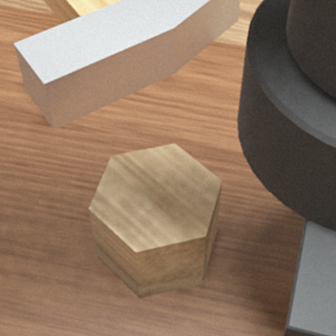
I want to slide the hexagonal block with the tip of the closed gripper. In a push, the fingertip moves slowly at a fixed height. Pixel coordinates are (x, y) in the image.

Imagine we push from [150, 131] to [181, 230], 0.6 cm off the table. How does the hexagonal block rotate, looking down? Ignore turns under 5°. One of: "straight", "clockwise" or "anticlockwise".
clockwise
